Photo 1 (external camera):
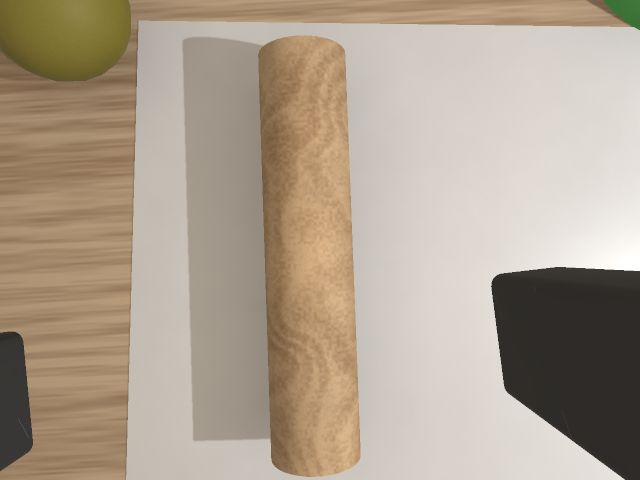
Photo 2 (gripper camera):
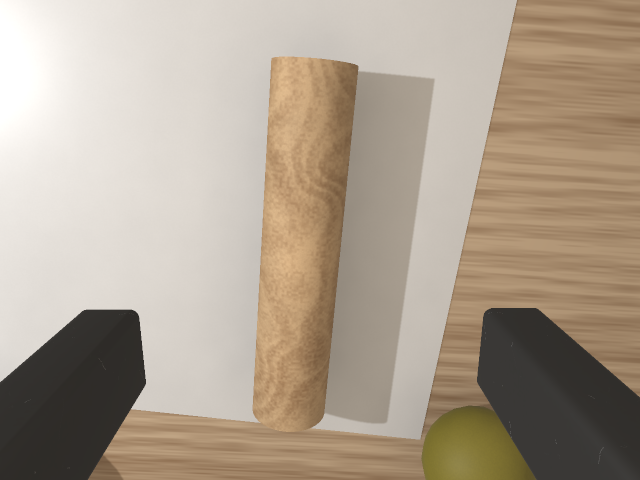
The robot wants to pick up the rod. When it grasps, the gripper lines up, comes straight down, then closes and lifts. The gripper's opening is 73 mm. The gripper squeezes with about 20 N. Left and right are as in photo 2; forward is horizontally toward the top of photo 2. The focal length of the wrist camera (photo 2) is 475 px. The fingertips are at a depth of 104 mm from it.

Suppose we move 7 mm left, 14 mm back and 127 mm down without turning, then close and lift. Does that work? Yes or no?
Yes

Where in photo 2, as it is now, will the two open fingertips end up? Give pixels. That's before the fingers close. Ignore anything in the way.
(221, 248) and (372, 248)
